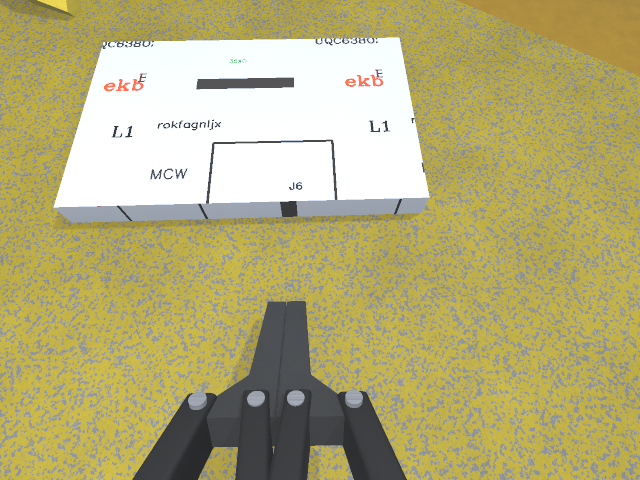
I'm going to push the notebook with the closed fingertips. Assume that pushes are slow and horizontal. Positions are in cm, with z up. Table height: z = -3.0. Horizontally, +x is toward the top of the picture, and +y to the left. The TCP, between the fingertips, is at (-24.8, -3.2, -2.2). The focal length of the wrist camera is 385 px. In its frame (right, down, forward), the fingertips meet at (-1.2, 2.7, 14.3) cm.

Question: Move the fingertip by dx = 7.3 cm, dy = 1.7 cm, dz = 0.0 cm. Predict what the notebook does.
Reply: It slides along with almost no turn.

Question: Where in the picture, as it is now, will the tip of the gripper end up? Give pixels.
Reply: (256, 154)

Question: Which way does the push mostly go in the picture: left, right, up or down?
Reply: up
